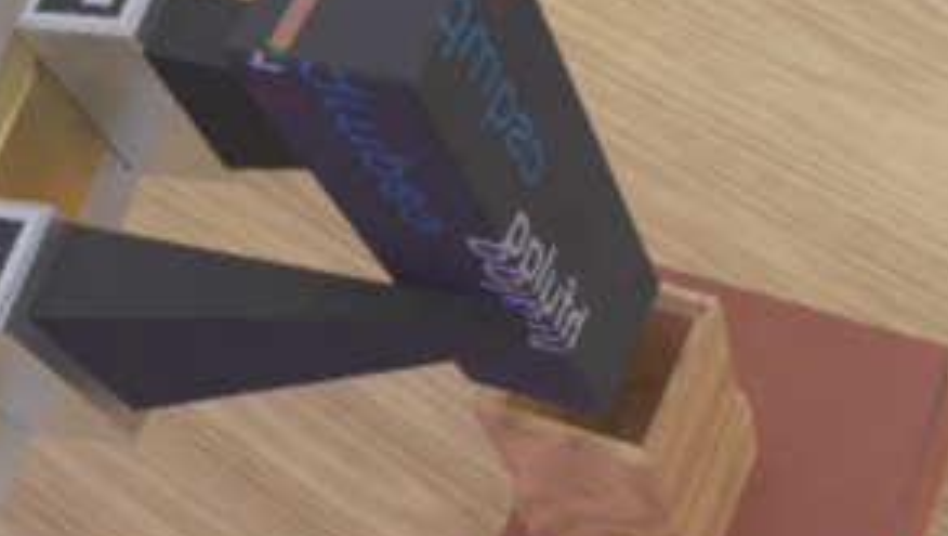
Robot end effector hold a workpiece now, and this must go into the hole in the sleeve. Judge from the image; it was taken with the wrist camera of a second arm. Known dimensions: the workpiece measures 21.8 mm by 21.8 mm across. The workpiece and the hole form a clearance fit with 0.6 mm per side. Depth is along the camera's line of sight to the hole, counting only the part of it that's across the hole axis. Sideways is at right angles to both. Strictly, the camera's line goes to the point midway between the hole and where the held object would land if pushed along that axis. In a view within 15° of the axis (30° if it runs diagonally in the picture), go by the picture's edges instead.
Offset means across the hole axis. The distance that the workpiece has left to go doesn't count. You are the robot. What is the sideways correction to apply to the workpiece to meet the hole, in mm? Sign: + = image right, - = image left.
+3 mm
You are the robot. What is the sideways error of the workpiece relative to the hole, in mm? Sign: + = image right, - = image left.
-3 mm
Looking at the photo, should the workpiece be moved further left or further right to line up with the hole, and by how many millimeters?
Further right, 3 mm
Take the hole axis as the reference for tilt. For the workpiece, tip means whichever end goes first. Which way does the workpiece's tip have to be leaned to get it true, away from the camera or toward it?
Away
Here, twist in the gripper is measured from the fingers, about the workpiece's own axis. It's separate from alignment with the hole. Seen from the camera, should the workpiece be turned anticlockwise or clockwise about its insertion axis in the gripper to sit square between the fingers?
Anticlockwise
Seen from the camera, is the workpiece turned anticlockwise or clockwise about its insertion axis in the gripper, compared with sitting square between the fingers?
Clockwise
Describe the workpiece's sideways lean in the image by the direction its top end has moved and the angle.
Left, 5°
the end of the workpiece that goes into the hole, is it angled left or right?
right
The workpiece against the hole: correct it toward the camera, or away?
away
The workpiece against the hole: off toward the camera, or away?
toward the camera
